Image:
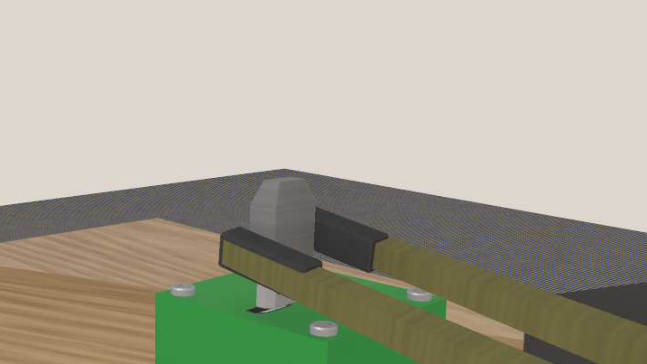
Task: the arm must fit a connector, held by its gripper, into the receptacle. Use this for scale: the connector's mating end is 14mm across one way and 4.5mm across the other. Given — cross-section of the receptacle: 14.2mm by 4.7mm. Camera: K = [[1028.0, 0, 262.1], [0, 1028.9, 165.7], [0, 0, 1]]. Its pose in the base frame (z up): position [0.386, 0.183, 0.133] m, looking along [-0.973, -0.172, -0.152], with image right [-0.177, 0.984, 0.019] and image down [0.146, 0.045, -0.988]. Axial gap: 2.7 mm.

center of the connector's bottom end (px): (279, 304)
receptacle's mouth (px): (271, 306)
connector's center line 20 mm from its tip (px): (282, 228)
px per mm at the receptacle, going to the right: 3.7
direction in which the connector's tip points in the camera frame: [-0.04, 0.99, 0.11]
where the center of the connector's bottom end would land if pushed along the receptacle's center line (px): (279, 313)
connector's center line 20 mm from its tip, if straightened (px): (281, 228)
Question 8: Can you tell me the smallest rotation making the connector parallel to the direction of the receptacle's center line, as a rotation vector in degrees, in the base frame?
[1, 3, 0]
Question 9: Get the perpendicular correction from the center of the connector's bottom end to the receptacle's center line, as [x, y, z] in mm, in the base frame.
[-5.7, -3.0, 0.0]
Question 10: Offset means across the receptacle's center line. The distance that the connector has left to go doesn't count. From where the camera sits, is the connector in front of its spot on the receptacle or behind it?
in front
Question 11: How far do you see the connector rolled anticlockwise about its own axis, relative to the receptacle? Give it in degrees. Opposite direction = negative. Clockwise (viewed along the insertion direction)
3.7
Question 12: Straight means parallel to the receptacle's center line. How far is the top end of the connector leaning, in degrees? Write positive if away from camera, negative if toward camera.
+2.4°
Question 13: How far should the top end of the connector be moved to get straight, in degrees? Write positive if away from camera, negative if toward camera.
-2.4°
